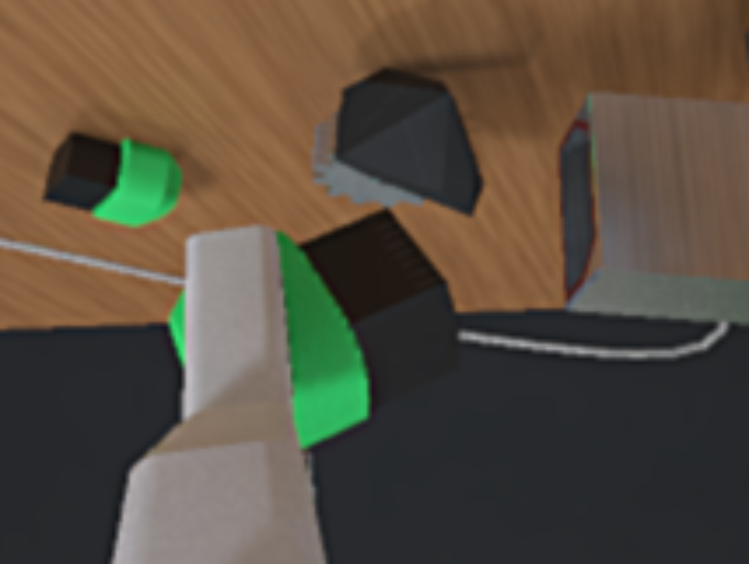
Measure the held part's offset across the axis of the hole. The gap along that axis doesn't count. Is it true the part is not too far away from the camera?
Yes
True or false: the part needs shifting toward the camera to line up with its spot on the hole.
False
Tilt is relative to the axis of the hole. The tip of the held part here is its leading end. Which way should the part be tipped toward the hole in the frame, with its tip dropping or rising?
dropping
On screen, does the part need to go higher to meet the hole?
Yes
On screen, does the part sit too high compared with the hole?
No
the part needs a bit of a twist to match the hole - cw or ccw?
cw
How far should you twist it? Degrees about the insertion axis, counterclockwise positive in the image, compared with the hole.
-24.3
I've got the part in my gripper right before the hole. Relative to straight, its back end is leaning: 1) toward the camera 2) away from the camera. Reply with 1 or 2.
1
